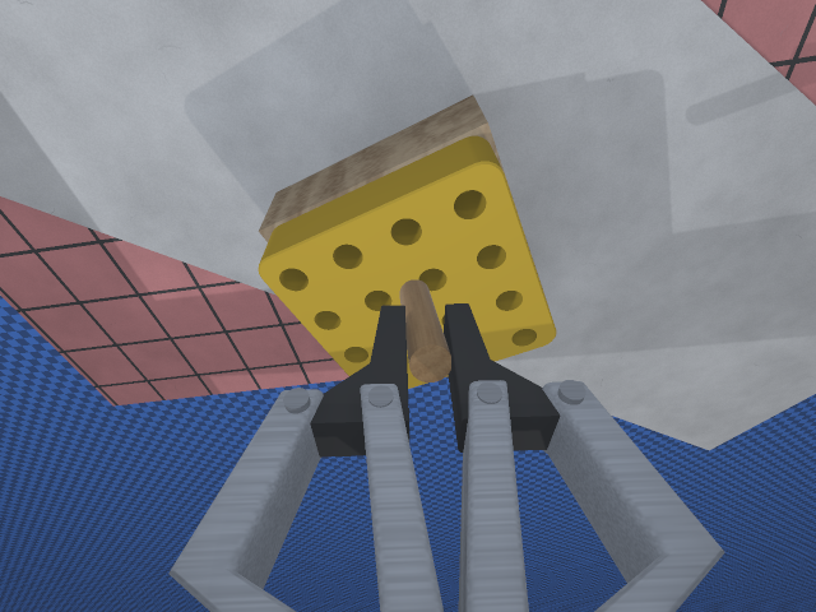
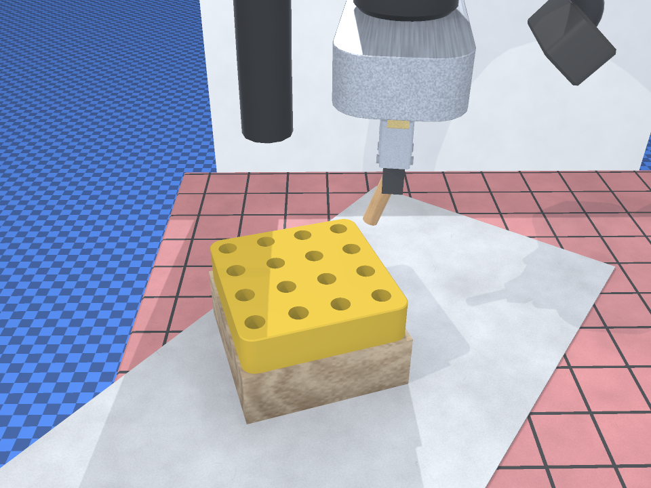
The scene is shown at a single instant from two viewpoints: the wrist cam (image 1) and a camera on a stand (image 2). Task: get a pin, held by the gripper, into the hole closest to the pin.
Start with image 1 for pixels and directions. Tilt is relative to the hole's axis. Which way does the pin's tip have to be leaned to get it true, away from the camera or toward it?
Toward
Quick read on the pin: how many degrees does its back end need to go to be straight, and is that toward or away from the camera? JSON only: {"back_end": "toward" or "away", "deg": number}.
{"back_end": "away", "deg": 19}
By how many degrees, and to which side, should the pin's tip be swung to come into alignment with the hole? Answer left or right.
3 degrees, right
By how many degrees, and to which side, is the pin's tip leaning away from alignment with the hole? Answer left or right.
3 degrees, left
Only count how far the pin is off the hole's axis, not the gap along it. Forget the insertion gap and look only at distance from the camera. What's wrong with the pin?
Too close to the camera.
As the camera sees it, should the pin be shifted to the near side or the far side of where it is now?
the far side
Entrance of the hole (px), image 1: (406, 232)
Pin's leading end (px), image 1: (414, 293)
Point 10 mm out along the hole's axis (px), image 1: (407, 246)
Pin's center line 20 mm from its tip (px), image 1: (420, 320)
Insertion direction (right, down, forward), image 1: [-0.03, -0.66, 0.75]
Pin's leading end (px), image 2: (370, 220)
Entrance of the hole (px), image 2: (365, 271)
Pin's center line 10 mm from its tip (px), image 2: (376, 207)
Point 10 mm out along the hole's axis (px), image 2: (366, 257)
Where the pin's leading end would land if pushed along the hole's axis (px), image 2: (367, 272)
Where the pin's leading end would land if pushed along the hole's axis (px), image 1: (410, 229)
